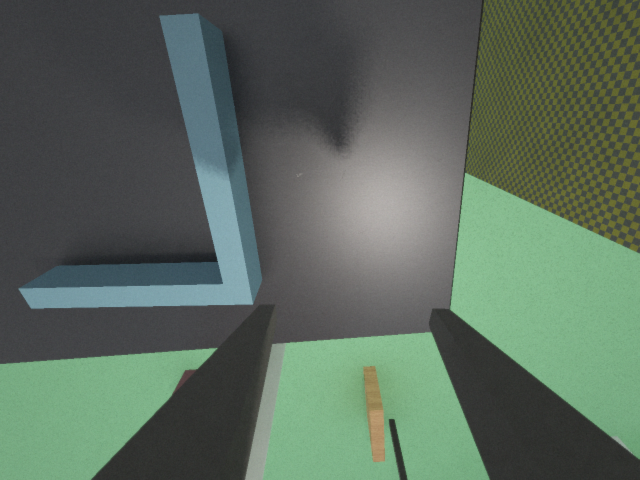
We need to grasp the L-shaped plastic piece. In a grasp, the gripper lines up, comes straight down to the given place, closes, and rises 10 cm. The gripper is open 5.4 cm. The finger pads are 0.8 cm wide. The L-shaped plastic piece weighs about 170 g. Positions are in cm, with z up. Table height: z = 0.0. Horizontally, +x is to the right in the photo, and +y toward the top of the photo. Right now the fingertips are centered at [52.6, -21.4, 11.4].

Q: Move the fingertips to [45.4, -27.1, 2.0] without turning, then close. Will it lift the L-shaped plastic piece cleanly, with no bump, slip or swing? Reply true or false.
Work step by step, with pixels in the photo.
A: Open fingertips: [208, 285] and [279, 287]
Their height above the table: 2.0 cm
Way in: a finger hits the L-shaped plastic piece at [203, 298].
Answer: false

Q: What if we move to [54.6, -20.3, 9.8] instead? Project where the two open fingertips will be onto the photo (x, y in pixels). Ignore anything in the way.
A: [333, 261] and [475, 265]

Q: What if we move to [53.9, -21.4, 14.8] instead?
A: [309, 411] and [540, 418]

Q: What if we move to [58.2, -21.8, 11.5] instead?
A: [438, 325] and [595, 329]

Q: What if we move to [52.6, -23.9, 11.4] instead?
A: [281, 360] and [420, 364]
